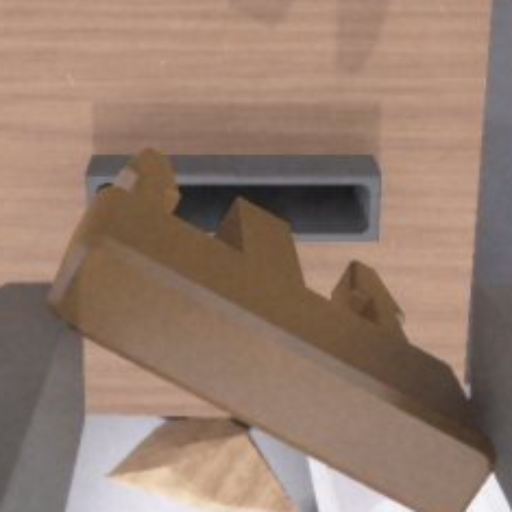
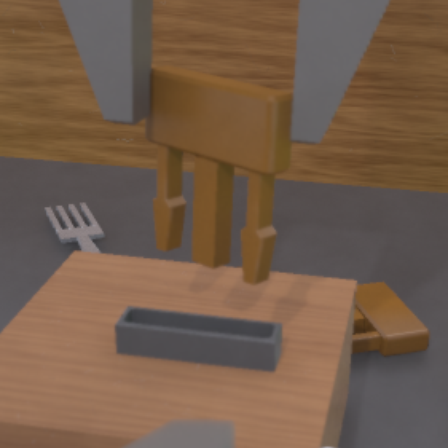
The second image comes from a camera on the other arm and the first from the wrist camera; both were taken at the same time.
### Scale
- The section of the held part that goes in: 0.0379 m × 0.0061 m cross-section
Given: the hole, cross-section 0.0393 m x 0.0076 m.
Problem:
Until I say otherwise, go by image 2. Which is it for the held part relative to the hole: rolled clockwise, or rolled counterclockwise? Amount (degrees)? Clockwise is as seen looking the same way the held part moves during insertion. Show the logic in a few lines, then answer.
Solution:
Across its leading end, its midline runs from [163, 245] to [261, 282]
Matched to the hole, that would run from [146, 255] to [276, 271]
So it's rolled about 29° clockwise
Answer: Clockwise, 29°

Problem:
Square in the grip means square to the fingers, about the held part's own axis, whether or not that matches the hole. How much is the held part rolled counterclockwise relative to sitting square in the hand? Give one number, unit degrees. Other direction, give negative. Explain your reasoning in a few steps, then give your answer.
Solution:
Across its leading end, its midline runs from [163, 245] to [261, 282]
Square in the fingers, that would run from [146, 255] to [276, 271]
So it's rolled about 29° clockwise
Answer: -29

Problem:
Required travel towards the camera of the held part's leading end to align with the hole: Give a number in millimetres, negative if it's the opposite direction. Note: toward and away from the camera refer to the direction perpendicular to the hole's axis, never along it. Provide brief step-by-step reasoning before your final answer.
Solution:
Image 2: leading end at [210, 263], hole at [199, 323]
Image 1: leading end at [251, 229], hole at [232, 208]
Let g be the gap along the axis, d the offset away from image 2's camera, and s the offset to the right in image 2
s ≈ 3.1 mm
In image 2 it looks 15.3 mm out along the axis: 0.87 g + 0.49 d = 15.3
In image 1 it looks 2.6 mm out along the axis: 0.35 g - 0.91 d - 0.21 s = 2.6
Solving: g = 16.1 mm, d = 2.6 mm
Answer: 2.6

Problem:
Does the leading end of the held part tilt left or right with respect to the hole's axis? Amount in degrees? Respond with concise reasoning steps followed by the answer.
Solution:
Leading end at [210, 263]
30 mm back along its center line: [214, 147]
If it were straight, that would be at [210, 150]
The difference has a component of 4.8 px right
At about 4.17 px/mm, that's 4.8 / 4.17 = 1.2 mm
Its tail end leans asin(1.2 / 30) = 2° that way, so its leading end points left
Answer: Left, 2°

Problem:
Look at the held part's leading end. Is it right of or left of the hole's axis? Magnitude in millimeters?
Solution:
Right, 3.1 mm

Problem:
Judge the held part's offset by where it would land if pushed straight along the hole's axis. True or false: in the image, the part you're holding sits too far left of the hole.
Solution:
False

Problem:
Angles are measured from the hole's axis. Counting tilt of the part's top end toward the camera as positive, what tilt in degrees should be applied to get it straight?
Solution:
4°

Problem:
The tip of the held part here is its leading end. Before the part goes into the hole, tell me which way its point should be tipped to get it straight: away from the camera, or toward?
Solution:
Away
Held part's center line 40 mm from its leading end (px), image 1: [270, 357]
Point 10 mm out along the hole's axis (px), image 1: [232, 235]
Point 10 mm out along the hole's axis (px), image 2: [198, 289]
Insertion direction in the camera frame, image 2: [-0.04, 0.88, 0.47]
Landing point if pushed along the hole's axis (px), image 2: [211, 318]
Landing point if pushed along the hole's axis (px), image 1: [248, 186]
